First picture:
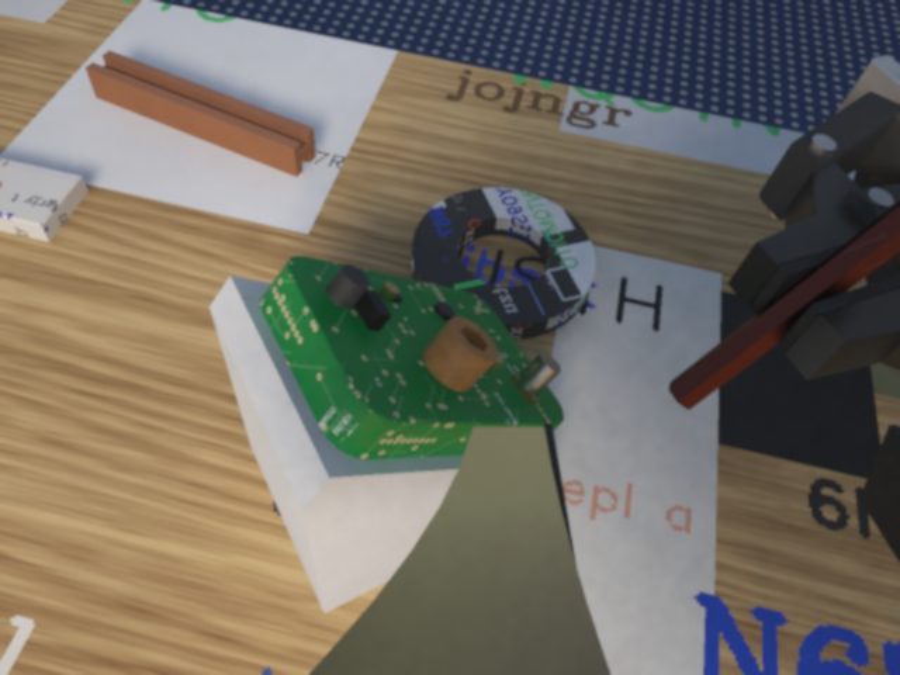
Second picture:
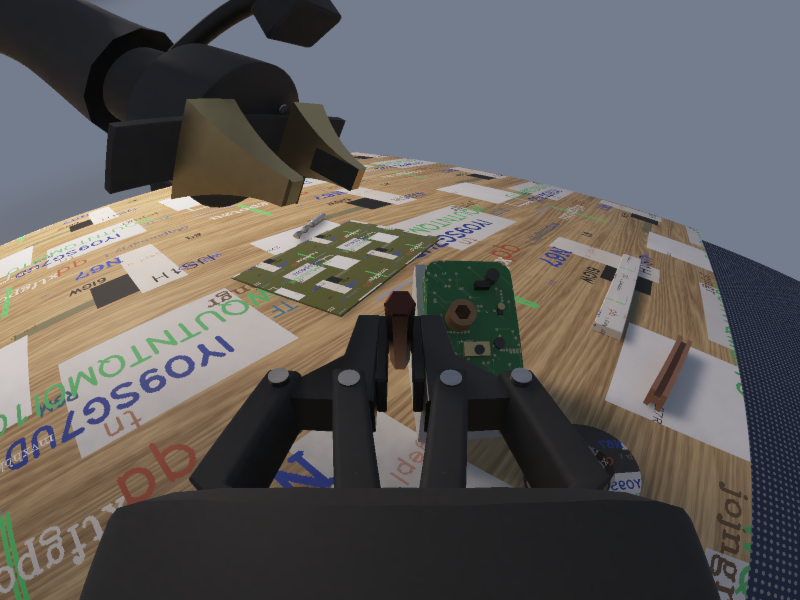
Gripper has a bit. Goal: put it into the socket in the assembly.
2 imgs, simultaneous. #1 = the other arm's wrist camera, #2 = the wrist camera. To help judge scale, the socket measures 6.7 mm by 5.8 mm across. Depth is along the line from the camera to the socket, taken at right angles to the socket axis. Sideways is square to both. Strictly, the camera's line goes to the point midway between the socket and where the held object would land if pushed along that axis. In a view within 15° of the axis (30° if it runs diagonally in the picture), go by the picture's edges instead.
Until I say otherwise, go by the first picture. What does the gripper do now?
Swing the bit's back end 4 degrees toward the top of the picture, pivoting on its tip. Shift the bit 33.9 mm toward the top of the picture and 10.6 mm toward the viewer. Then slide it straight in.
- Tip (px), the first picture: [678, 397]
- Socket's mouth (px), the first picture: [474, 338]
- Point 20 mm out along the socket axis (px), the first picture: [544, 261]
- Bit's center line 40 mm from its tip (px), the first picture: [870, 248]
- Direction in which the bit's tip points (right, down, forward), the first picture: [-0.63, 0.63, 0.45]
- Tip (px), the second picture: [399, 361]
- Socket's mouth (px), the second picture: [462, 312]
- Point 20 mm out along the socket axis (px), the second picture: [475, 292]
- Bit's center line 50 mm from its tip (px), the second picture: [399, 307]
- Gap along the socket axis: 16.0 mm
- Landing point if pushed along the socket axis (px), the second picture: [397, 370]
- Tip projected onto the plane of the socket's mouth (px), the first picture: [617, 450]
